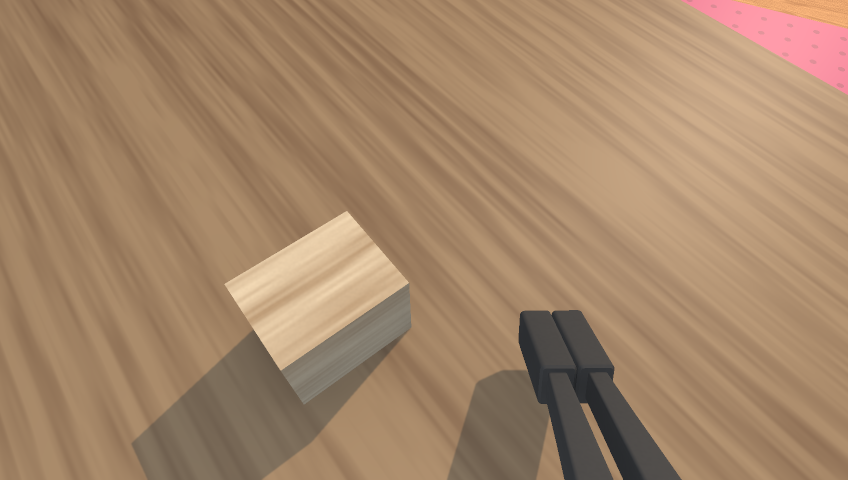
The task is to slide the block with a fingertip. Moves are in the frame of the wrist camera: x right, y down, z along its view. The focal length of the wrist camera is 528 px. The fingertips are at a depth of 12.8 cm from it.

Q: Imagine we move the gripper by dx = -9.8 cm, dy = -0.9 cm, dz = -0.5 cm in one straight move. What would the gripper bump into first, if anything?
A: The block

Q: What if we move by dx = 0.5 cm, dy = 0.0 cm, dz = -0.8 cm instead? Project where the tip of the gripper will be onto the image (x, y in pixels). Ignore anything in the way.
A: [577, 332]
